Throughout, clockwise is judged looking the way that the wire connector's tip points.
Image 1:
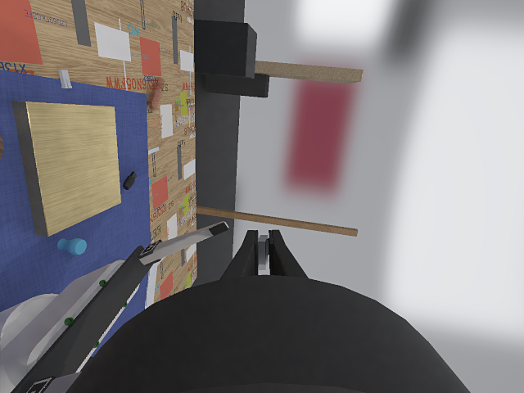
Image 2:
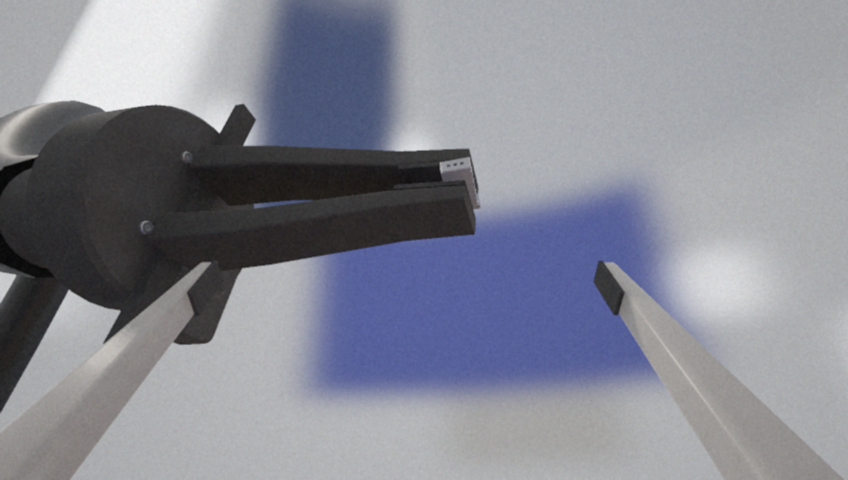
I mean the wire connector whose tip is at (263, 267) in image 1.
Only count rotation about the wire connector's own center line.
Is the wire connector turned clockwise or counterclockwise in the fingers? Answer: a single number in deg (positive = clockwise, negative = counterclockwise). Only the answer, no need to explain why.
10
